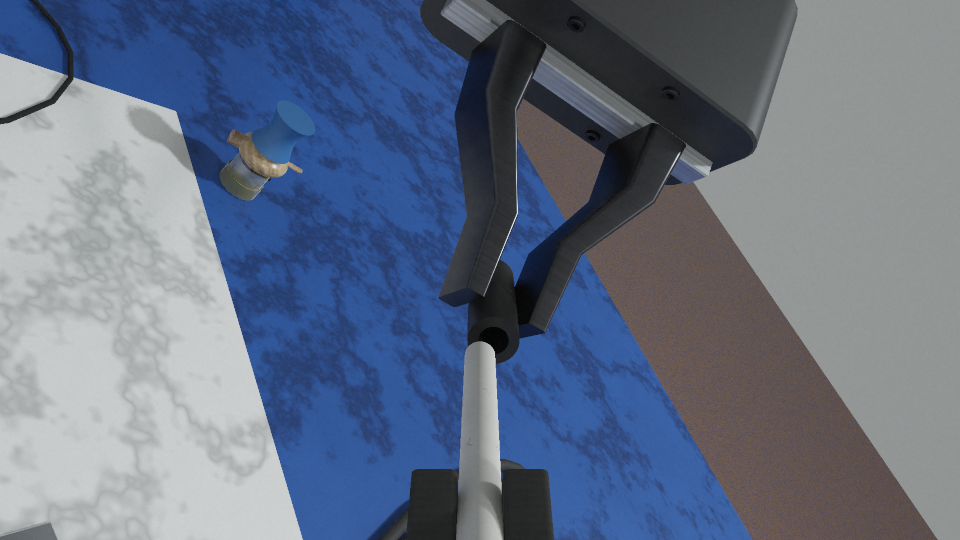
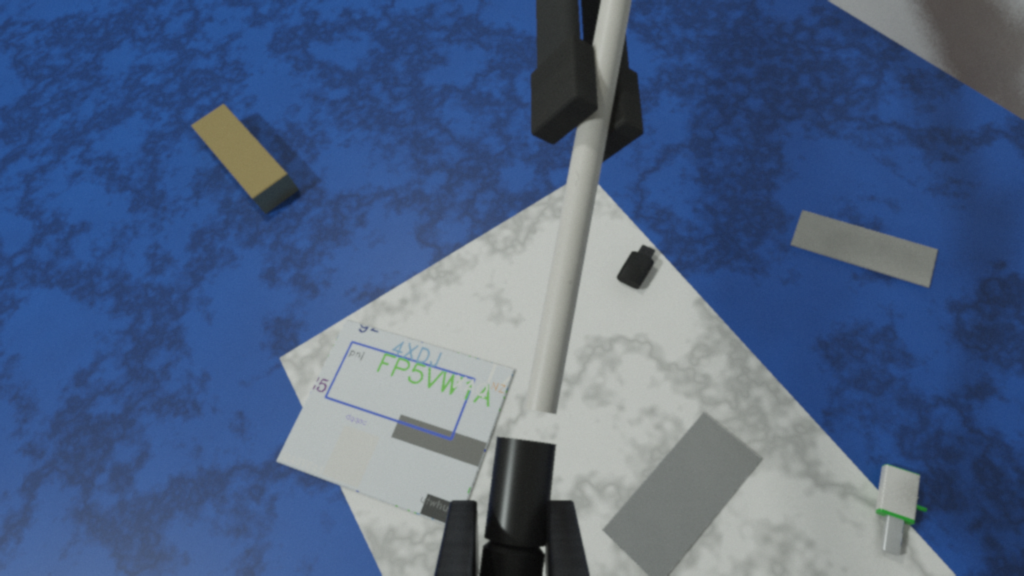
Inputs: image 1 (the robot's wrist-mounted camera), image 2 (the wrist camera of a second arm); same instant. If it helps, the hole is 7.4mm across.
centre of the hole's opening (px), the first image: (493, 340)
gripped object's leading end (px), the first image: (479, 355)
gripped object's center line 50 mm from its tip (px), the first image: (479, 452)
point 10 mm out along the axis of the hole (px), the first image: (494, 359)
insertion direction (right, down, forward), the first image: [0.00, -0.37, 0.93]
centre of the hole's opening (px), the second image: (526, 440)
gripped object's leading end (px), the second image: (540, 411)
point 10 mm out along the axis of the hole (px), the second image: (532, 392)
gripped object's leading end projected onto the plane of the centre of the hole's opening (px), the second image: (536, 442)
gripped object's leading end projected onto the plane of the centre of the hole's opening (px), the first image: (479, 343)
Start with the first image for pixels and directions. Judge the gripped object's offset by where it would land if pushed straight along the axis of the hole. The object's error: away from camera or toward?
Away from the camera.
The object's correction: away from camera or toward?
Toward the camera.
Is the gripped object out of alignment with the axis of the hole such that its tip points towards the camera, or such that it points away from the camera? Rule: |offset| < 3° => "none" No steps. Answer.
away
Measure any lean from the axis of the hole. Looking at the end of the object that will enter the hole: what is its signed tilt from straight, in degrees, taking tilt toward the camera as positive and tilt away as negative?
-7°
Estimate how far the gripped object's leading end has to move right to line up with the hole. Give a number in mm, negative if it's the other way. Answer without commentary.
3
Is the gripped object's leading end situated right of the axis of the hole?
no
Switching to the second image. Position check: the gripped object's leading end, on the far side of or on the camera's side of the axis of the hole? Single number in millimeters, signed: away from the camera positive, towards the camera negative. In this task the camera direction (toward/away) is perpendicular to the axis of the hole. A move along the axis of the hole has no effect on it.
3
